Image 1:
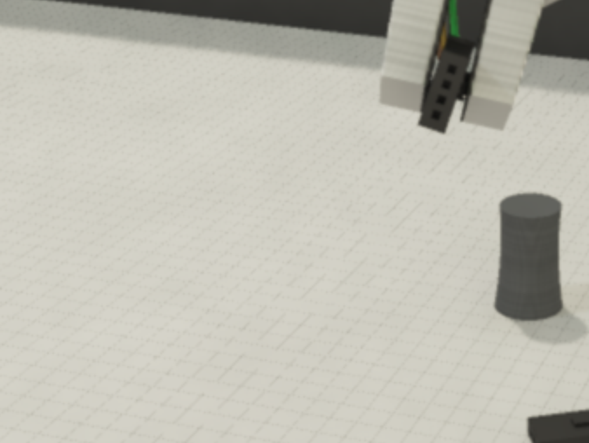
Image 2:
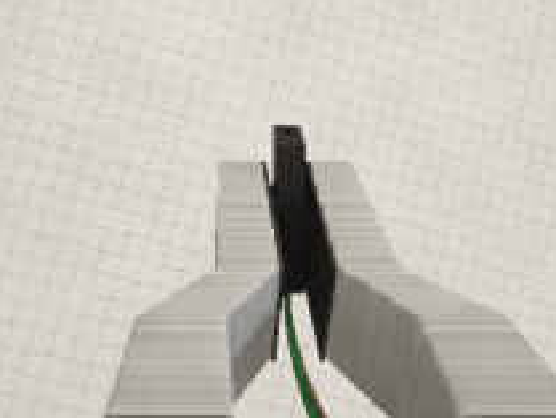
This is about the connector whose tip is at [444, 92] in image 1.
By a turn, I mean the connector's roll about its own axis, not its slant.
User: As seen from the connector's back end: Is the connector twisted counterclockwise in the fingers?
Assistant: Yes
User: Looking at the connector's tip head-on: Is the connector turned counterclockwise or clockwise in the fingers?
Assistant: Clockwise
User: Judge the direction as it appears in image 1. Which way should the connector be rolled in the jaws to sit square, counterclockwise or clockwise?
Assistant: Counterclockwise
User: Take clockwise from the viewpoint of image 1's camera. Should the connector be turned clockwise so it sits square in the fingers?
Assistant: No
